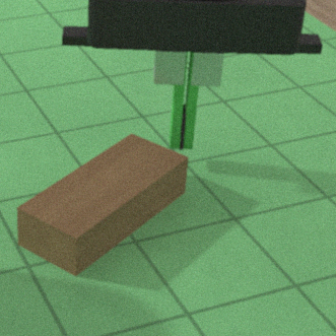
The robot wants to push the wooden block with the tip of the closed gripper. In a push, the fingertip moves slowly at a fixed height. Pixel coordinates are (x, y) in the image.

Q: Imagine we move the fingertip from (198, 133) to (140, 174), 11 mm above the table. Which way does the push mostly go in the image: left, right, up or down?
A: left

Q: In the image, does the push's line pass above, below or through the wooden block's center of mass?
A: Through it

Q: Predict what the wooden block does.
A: It slides along with almost no turn.
